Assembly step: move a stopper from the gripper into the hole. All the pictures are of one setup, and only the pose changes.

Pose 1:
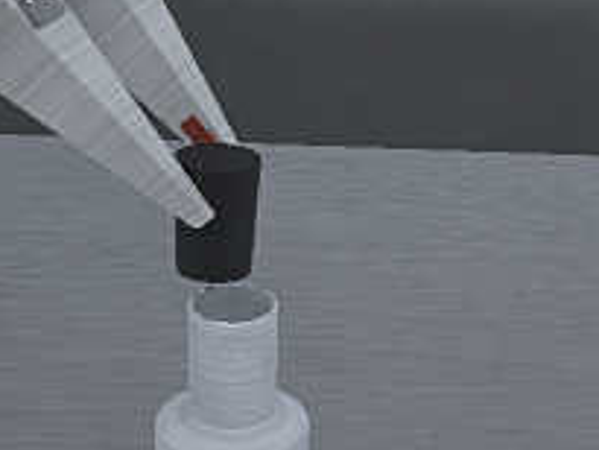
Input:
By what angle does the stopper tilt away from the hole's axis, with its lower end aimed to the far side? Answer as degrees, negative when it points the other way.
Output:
-4
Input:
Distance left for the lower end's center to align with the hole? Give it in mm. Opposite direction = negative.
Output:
-6.5
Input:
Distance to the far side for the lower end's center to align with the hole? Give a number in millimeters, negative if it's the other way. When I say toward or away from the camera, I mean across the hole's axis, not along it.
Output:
-2.9
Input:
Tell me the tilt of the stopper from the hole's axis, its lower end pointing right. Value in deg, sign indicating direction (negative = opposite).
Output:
-2
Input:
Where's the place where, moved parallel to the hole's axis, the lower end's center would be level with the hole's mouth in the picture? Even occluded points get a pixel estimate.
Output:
[213, 299]

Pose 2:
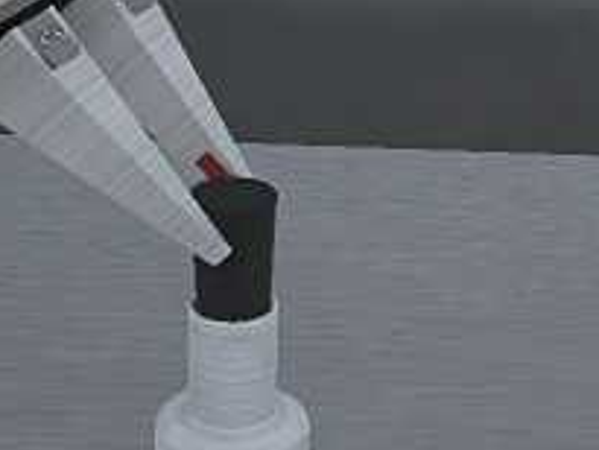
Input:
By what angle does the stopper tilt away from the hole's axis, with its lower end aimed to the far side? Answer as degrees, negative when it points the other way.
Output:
0
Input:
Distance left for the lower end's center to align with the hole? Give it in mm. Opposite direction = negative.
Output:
0.0
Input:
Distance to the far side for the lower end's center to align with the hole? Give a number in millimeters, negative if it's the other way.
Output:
0.0
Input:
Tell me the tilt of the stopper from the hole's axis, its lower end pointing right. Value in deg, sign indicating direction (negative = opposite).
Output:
0
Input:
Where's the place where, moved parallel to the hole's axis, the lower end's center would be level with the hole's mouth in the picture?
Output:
[233, 303]

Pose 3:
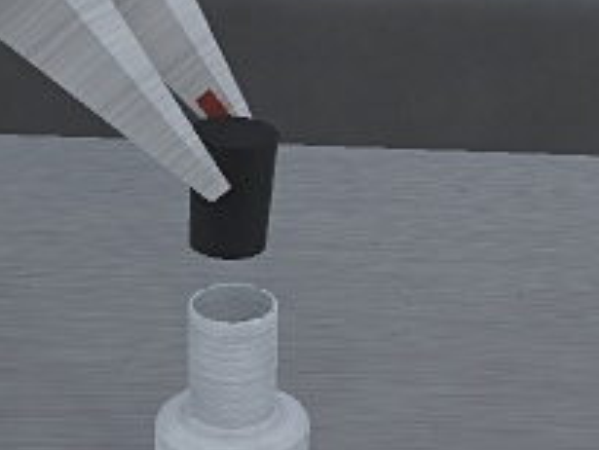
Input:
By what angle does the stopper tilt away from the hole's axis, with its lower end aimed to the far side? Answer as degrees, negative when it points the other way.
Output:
-2
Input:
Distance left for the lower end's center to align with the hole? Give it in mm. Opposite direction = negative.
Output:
-2.0
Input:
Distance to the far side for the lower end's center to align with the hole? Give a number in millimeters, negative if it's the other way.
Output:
5.2
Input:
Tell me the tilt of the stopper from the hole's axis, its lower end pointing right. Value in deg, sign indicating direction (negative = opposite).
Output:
-3
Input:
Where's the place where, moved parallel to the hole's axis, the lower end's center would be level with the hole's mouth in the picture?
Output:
[227, 310]

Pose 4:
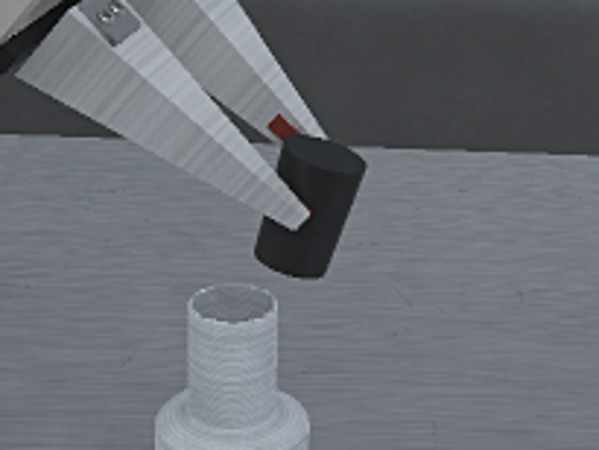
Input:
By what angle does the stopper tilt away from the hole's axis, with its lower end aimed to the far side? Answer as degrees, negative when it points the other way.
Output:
-3
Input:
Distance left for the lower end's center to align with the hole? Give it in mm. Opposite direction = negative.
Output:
18.8
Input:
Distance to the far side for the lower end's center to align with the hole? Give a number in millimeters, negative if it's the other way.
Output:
5.8
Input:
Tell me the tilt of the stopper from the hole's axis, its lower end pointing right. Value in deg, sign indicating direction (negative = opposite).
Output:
-16
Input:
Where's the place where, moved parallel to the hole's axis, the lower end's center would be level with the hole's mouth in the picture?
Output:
[289, 311]

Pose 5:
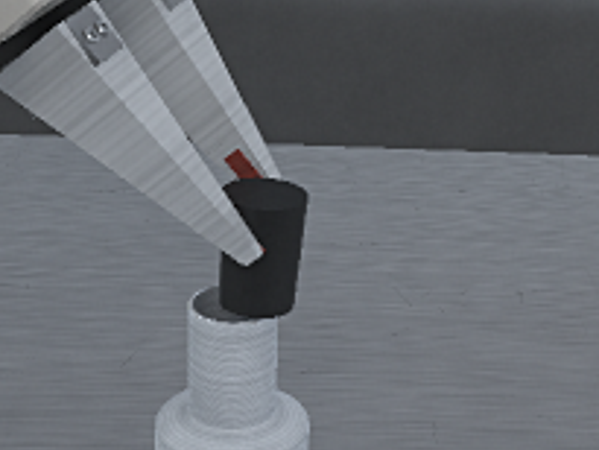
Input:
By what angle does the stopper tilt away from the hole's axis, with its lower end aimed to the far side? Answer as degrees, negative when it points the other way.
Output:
-3
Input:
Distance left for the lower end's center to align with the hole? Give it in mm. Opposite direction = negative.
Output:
7.9
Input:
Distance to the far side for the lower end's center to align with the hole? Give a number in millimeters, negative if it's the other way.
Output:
2.9
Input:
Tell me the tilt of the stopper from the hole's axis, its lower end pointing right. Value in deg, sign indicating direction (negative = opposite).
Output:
-3
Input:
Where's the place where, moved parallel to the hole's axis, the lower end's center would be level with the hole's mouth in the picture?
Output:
[256, 307]

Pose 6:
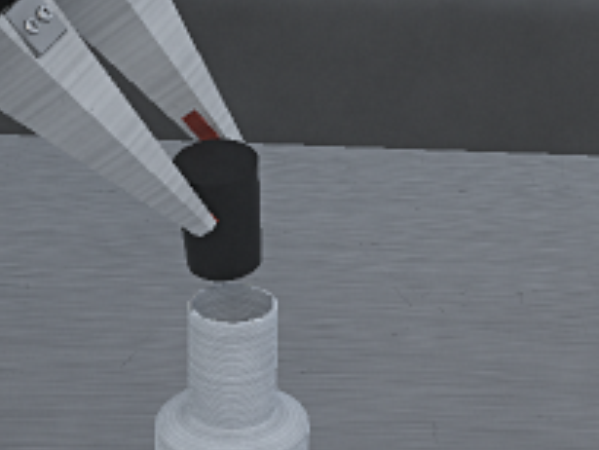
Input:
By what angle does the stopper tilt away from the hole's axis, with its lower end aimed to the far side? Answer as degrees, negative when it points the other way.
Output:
9
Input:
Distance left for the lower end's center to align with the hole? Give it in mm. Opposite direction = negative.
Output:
-3.0
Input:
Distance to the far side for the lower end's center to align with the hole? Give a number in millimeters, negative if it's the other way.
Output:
-11.2
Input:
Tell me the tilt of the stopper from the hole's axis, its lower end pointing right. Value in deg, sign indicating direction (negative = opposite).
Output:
5
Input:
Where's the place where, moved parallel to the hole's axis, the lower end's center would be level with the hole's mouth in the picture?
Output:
[224, 288]

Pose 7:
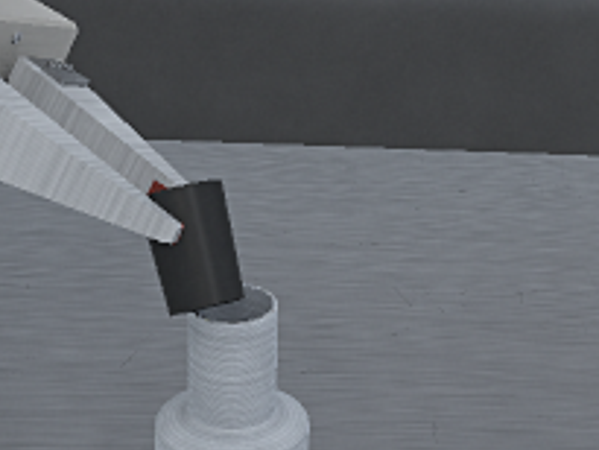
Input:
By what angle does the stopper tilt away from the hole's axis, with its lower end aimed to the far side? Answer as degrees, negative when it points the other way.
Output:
-30
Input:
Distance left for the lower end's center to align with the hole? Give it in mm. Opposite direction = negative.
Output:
-8.3
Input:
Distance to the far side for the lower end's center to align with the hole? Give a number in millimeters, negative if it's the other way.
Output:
16.4
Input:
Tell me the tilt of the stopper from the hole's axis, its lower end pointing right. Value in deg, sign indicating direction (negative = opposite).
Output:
14
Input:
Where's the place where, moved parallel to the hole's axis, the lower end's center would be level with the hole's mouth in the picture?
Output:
[207, 326]

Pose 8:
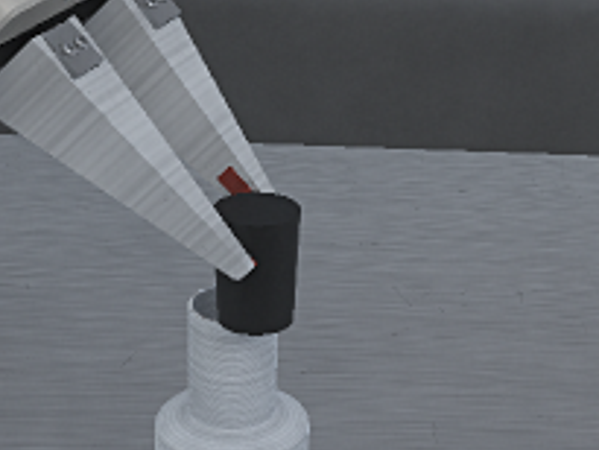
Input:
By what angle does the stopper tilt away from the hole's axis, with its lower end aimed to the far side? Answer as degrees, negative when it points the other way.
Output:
-2
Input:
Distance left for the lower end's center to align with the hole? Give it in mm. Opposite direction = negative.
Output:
7.5
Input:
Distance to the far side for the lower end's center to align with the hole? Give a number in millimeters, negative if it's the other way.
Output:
13.3
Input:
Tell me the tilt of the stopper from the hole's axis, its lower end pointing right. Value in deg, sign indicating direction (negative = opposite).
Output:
0
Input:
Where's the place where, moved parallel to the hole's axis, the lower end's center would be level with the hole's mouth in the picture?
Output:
[255, 321]
